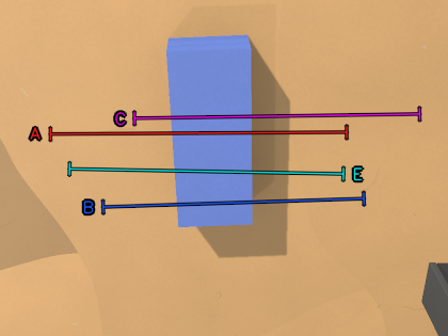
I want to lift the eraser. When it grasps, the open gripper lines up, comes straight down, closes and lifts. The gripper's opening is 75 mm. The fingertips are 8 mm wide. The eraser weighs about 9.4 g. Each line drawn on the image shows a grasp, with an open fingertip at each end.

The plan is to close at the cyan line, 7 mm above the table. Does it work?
Yes
